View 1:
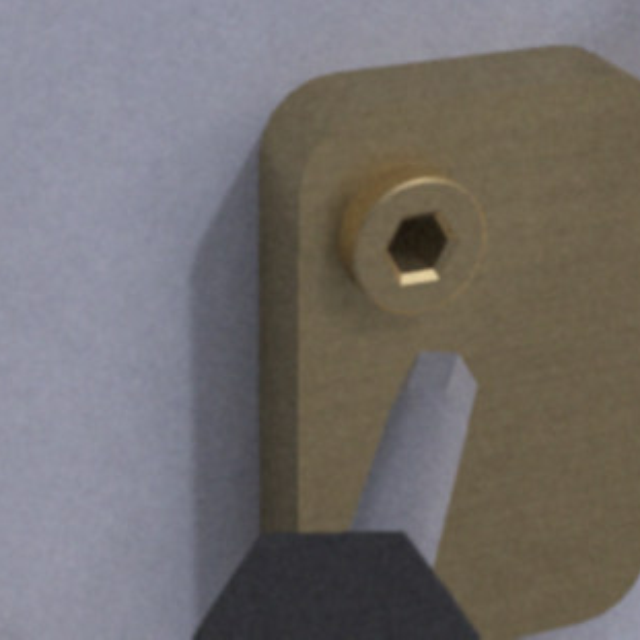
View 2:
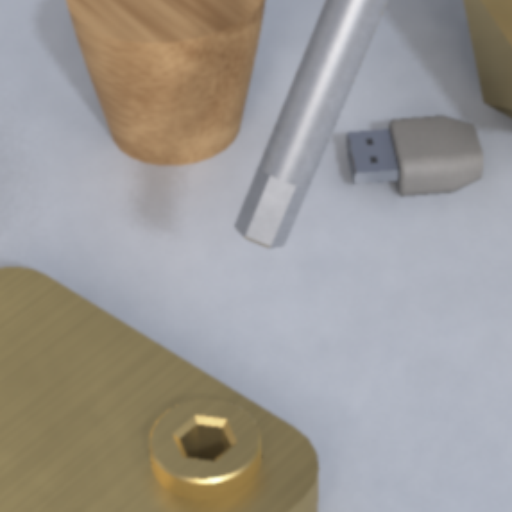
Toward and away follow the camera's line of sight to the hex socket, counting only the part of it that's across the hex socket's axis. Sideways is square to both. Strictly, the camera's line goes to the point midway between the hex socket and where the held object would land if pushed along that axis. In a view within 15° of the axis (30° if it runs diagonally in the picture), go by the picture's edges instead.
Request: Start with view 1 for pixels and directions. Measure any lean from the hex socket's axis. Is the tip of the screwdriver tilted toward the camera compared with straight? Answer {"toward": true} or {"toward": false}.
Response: {"toward": false}
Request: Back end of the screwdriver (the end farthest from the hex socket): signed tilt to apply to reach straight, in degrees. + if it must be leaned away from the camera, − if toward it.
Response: 26°
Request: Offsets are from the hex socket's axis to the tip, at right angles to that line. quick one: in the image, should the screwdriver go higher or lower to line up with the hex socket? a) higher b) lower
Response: a
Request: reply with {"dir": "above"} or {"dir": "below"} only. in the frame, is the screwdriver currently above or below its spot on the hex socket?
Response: {"dir": "below"}
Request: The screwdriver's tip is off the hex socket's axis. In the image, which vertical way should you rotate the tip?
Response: Down
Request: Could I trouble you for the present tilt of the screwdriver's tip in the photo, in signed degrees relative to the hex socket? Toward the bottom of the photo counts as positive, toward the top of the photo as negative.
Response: -22°
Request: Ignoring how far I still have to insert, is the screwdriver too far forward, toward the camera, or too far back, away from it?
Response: It's too far forward.
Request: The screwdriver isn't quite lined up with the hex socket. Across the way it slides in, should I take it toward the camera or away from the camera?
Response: away
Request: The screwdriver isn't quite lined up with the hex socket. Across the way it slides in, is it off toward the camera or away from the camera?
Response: toward
